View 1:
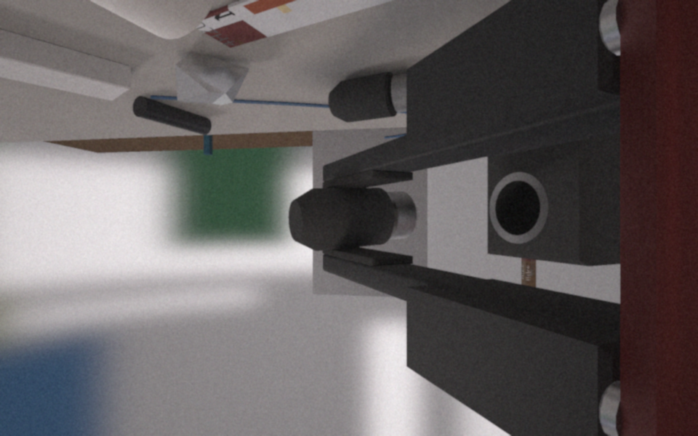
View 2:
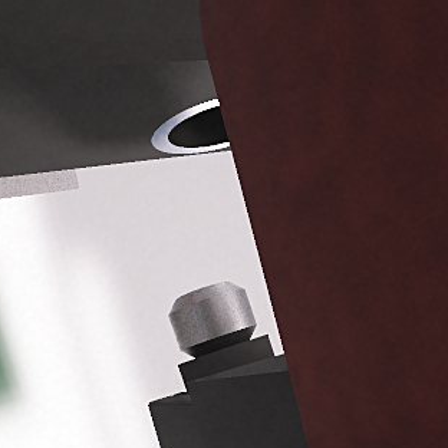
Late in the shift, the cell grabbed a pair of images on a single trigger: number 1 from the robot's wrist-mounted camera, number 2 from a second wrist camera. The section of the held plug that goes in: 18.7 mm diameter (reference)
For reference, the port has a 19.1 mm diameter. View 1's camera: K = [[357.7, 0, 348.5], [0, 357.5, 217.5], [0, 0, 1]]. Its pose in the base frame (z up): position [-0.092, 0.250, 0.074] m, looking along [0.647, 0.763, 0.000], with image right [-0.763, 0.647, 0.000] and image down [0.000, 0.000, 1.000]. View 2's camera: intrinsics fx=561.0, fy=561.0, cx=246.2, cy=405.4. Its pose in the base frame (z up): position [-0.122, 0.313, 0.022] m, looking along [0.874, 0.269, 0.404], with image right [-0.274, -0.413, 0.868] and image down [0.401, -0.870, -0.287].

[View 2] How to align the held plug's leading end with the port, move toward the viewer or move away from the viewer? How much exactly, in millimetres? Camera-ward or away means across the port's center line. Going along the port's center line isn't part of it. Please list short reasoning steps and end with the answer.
View 2: leading end at (202, 291), port at (222, 125)
View 1: leading end at (407, 214), port at (516, 207)
Let g be the gap along the axis, d the offset away from view 2's camera, and s the offset to the right in view 2
s ≈ -11.6 mm
In view 2 it looks 31.6 mm out along the axis: 0.95 g + 0.3 d + 0.02 s = 31.6
In view 1 it looks 3.3 mm across the axis (down is positive): 0.46 d + 0.89 s = 3.3
Solving: g = 24.2 mm, d = 29.6 mm
Final answer: 29.6 mm toward
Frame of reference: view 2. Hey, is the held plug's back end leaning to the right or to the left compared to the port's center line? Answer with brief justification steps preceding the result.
Leading end at (202, 291)
10 mm back along its center line: (217, 332)
If it were straight, that would be at (213, 333)
The difference has a component of 3.4 px to the right
At about 4.33 px/mm, that's 3.4 / 4.33 = 0.8 mm
Its back end leans asin(0.8 / 10) = 5° that way, so its leading end points to the left
Final answer: Right
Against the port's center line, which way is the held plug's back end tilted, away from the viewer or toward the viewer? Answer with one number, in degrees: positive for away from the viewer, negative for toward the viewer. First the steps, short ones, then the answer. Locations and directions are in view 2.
If it were straight, the held plug would be seen about 87° from end-on
It's seen about 83° from end-on
Its back end leans 87 - 83 = 4° toward the viewer, so its leading end points away from the viewer
Final answer: -4
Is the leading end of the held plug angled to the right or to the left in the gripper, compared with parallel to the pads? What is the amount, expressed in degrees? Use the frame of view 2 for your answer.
3 deg left
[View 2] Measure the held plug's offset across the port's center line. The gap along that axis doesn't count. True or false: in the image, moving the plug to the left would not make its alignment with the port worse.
False
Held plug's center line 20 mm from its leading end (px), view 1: (364, 216)
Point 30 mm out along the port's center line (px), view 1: (445, 206)
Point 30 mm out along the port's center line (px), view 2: (264, 300)
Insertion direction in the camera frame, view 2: [-0.24, -0.96, -0.15]
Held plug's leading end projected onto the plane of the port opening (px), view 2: (174, 183)
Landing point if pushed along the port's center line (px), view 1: (455, 214)
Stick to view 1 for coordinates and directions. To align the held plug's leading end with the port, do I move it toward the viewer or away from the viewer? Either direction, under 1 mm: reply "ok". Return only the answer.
Toward
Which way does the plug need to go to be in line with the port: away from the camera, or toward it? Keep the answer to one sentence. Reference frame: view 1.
It needs to go toward the camera.
